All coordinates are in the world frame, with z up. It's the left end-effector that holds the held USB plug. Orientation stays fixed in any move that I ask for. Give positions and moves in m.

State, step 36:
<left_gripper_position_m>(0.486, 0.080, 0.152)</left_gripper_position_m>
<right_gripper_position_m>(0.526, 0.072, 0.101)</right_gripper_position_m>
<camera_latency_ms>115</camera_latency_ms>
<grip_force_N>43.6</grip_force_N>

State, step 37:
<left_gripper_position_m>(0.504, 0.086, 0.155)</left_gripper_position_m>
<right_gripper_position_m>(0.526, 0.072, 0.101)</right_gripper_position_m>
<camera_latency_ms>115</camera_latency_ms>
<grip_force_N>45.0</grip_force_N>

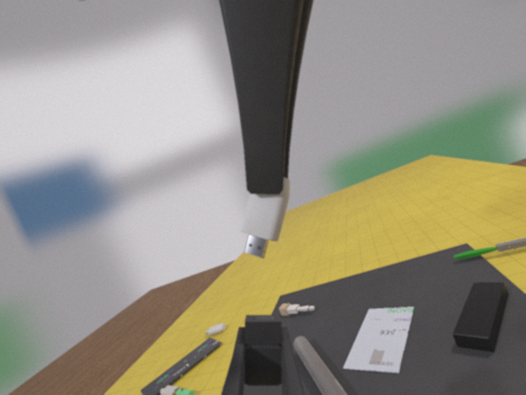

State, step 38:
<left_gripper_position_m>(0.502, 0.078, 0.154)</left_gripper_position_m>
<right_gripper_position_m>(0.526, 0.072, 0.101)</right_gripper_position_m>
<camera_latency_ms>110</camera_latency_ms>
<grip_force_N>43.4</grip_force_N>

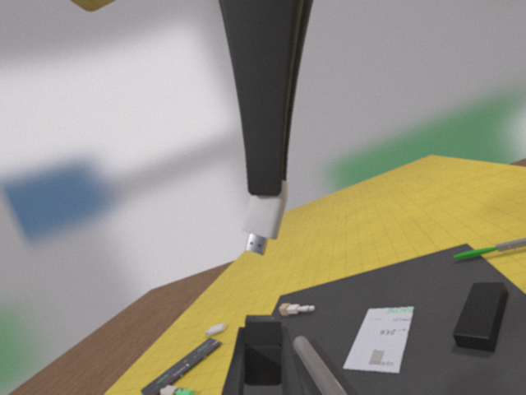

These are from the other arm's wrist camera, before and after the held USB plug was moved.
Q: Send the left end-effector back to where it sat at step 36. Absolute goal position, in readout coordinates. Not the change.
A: (0.486, 0.080, 0.152)
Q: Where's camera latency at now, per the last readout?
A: 110 ms
